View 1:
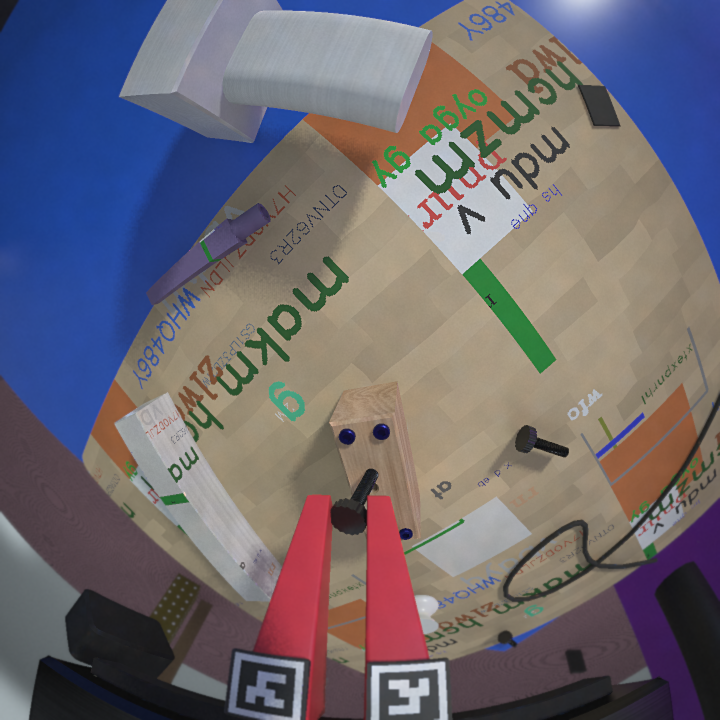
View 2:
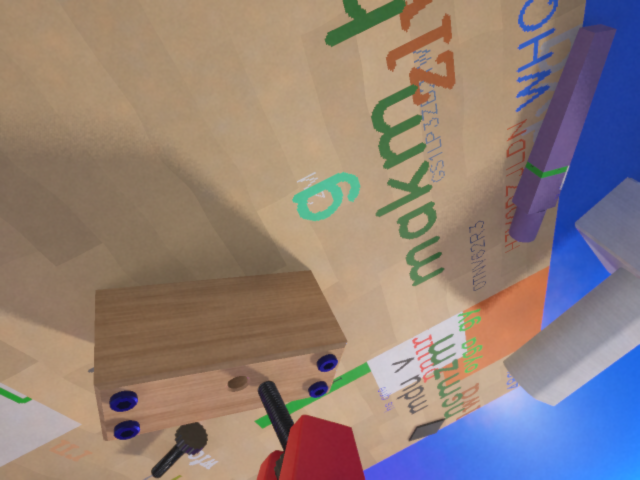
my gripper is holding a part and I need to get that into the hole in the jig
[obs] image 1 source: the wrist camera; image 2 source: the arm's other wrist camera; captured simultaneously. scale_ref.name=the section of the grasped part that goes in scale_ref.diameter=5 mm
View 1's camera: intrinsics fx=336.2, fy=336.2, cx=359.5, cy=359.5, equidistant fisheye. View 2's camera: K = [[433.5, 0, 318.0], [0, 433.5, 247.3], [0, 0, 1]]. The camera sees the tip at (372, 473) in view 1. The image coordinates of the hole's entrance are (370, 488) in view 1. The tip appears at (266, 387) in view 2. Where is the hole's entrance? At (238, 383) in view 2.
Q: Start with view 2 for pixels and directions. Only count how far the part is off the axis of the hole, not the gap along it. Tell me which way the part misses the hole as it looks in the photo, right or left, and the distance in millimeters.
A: Right, 6 millimeters

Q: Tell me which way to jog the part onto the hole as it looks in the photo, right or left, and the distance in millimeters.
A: Left, 6 millimeters

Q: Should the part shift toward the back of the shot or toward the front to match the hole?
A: Toward the front

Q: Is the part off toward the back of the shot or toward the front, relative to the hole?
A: Toward the back

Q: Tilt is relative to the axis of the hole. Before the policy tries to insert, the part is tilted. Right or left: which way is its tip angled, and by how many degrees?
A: Left, 6 degrees

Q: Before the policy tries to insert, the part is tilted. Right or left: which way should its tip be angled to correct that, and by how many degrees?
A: Right, 6 degrees

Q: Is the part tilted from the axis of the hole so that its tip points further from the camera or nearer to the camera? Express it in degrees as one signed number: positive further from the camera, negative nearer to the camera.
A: 9

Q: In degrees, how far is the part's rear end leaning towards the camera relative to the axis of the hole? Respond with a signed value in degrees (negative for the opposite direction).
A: 9
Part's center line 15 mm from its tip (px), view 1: (358, 499)
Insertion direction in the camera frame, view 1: [0.13, -0.29, 0.95]
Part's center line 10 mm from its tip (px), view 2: (279, 416)
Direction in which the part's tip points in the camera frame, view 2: [-0.43, -0.46, 0.78]
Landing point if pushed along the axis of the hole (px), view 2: (264, 384)
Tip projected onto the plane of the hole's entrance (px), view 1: (372, 472)
